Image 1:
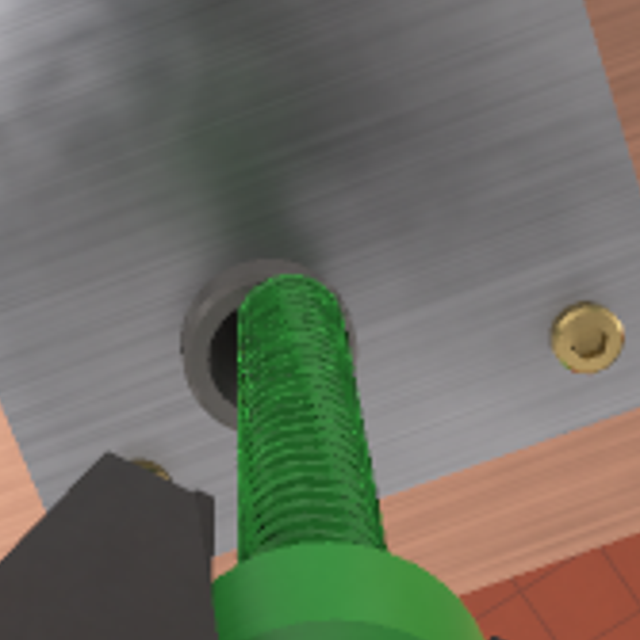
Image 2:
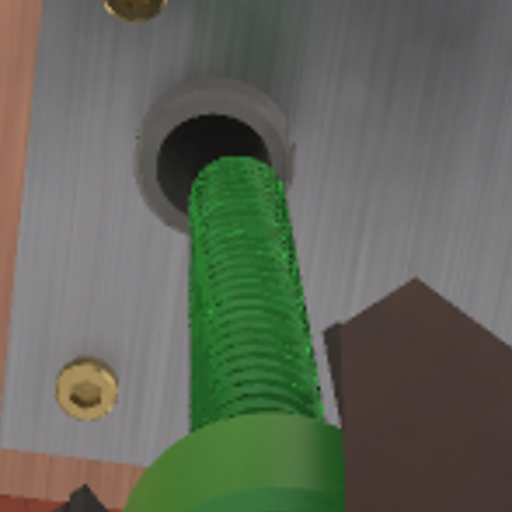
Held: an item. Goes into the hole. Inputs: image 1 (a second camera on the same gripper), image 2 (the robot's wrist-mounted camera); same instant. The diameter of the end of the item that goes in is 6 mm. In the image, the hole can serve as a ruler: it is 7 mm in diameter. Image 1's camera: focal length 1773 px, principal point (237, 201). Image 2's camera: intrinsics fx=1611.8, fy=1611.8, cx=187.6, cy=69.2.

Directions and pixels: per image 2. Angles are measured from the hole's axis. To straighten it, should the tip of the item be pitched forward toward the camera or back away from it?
The tip should be pitched forward toward the camera.
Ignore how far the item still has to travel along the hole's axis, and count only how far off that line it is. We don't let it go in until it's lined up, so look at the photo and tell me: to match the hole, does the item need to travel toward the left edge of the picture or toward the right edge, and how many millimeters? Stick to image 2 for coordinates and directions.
Toward the left edge, 1.5 mm
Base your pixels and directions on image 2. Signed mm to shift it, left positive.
1.5 mm
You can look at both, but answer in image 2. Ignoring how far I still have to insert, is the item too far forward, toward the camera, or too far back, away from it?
It's too far back.
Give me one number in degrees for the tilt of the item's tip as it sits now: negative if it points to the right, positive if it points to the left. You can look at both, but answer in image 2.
+2°
